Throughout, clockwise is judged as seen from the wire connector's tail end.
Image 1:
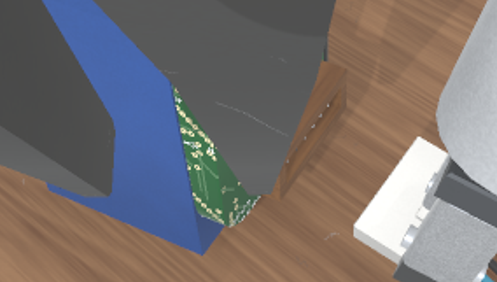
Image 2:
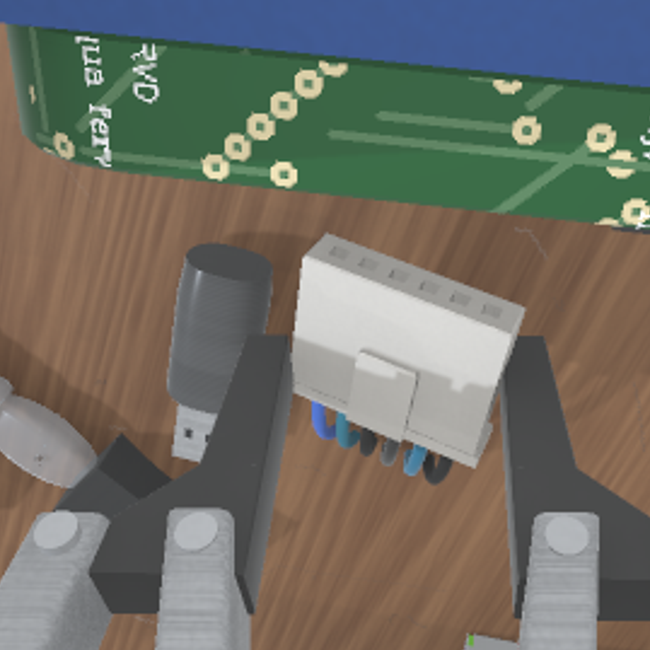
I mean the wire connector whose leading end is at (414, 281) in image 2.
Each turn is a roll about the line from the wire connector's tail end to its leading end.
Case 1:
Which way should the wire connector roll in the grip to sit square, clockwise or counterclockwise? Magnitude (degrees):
Clockwise, 20°
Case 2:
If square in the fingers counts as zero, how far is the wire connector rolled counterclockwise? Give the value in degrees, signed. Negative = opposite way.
20
